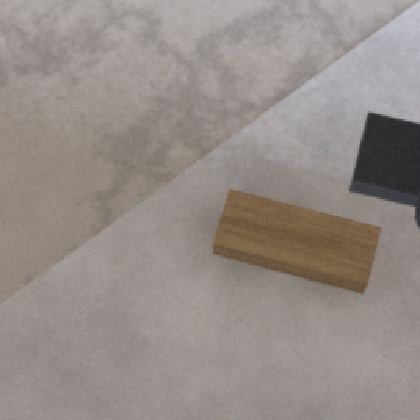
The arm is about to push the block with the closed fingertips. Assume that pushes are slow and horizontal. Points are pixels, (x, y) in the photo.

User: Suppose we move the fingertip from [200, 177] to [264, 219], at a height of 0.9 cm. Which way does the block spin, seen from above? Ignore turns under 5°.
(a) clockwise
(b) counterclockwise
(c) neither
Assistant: c
